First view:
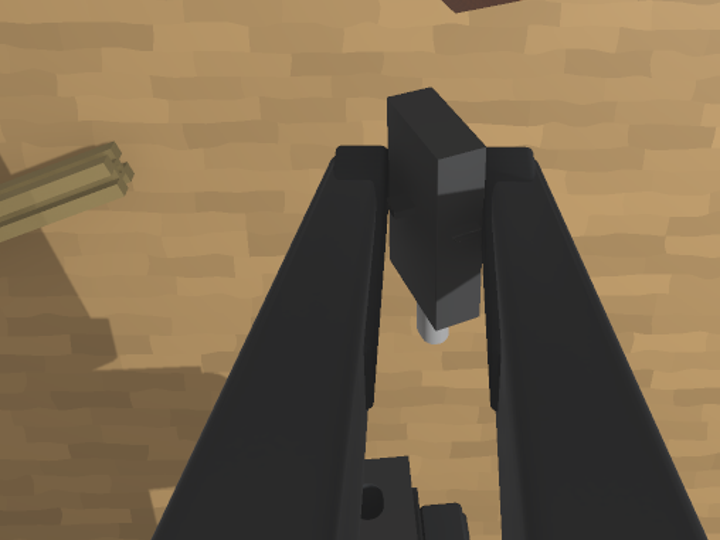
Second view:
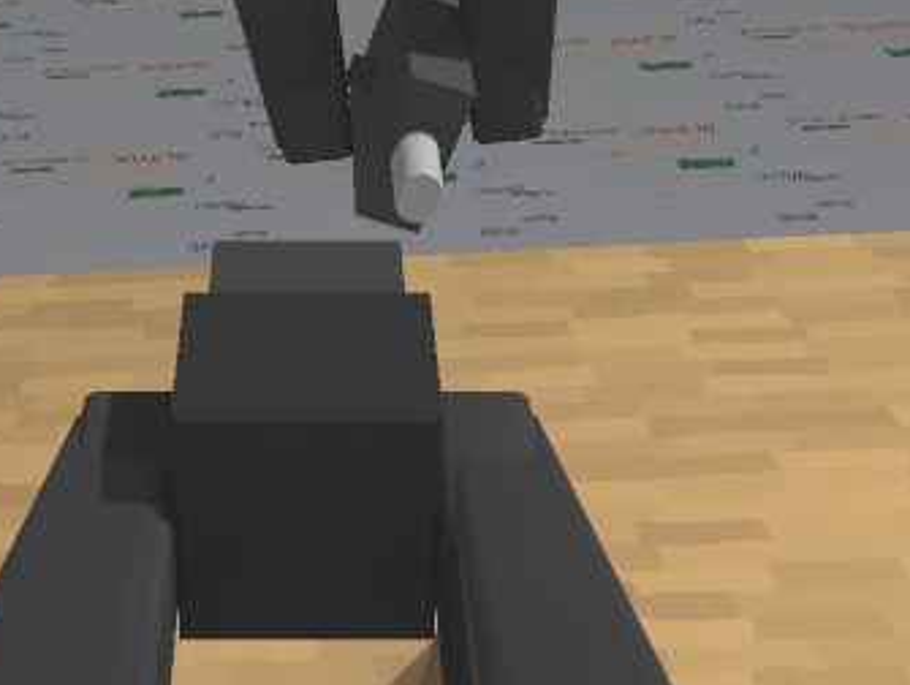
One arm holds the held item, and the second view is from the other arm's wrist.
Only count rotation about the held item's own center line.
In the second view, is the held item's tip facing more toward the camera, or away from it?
toward
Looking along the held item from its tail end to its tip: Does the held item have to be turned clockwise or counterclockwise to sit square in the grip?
clockwise
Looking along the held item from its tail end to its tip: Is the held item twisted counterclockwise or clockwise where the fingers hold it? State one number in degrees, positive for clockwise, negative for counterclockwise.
-26
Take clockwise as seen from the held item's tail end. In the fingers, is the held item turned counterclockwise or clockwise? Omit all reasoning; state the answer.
counterclockwise
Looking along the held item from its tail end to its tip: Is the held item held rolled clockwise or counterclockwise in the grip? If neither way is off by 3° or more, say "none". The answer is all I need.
counterclockwise
